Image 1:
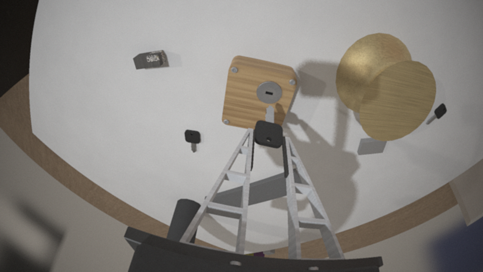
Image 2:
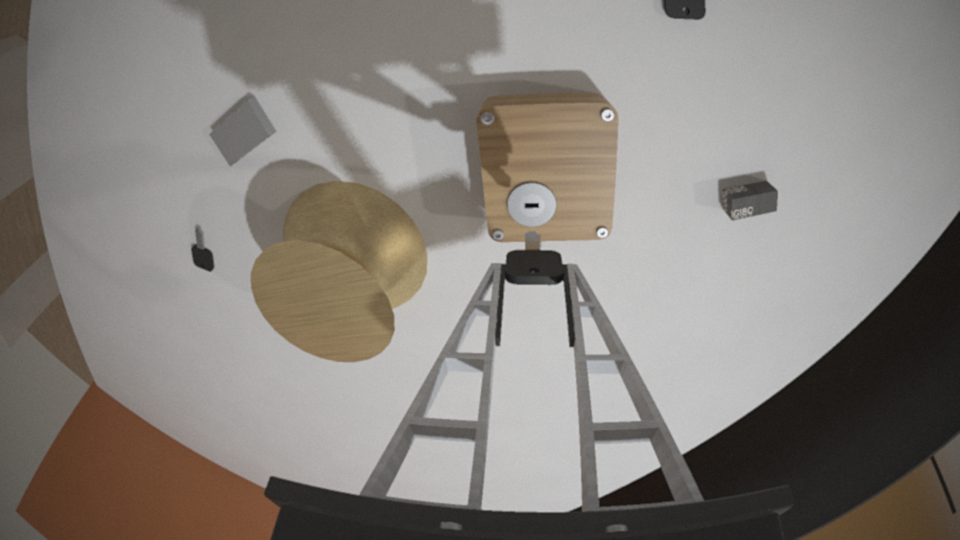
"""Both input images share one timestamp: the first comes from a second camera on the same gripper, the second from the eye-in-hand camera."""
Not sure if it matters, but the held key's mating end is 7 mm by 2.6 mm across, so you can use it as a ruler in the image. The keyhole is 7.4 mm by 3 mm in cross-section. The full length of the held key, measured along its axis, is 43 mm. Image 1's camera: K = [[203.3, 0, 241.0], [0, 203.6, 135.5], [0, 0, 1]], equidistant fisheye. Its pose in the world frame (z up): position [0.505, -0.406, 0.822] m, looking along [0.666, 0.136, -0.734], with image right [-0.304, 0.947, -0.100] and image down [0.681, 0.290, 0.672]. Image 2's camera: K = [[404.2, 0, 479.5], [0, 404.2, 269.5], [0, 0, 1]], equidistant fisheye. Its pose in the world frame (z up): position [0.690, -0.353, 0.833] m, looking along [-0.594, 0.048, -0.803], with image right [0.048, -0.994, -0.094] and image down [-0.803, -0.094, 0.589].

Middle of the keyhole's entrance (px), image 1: (269, 93)
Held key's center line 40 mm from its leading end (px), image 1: (268, 142)
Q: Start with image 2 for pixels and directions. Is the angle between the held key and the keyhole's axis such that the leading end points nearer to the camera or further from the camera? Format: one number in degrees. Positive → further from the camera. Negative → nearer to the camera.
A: 7
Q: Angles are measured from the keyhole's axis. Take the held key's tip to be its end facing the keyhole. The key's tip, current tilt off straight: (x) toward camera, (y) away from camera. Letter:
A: y
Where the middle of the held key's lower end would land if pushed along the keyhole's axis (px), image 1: (269, 92)
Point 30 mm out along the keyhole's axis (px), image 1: (269, 110)
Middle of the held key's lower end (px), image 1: (269, 106)
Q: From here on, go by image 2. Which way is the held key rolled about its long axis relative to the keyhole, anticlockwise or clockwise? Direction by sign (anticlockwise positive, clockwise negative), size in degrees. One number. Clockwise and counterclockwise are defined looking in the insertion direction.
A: -2
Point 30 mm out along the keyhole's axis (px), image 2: (532, 236)
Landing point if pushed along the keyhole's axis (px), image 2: (532, 207)
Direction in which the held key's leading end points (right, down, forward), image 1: [0.12, -0.76, 0.64]
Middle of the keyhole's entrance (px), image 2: (531, 205)
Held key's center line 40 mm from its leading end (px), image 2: (534, 277)
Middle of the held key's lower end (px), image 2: (532, 233)
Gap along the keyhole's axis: 25.4 mm
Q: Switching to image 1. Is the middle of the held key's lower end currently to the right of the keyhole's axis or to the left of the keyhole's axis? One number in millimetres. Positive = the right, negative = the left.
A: 0.3
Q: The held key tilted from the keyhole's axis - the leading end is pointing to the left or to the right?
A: Right
